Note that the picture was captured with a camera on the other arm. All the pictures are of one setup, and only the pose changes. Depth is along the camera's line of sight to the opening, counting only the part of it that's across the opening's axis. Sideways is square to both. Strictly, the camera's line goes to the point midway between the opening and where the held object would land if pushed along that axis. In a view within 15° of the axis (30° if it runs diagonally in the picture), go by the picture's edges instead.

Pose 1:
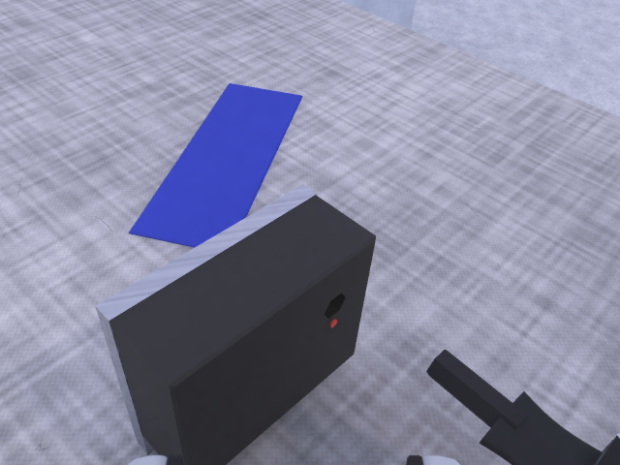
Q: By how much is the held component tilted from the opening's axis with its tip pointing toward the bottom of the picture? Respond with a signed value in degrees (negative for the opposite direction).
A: -2.0

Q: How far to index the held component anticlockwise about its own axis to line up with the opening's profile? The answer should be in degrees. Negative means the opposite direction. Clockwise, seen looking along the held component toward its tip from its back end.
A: 0.0
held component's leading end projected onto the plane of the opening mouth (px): [342, 289]

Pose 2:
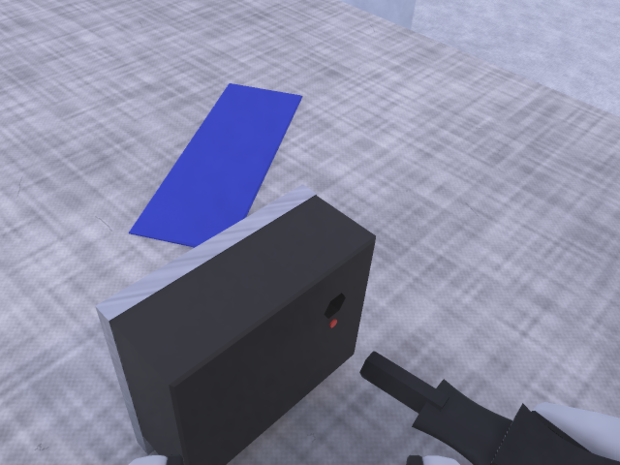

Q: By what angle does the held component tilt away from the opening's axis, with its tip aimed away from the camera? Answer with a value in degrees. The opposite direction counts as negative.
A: -4.2

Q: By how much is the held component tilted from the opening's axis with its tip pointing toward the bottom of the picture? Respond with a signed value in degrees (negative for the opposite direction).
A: 7.3

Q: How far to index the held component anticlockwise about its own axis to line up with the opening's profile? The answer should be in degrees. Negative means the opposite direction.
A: 6.6
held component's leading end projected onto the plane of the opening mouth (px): [329, 332]
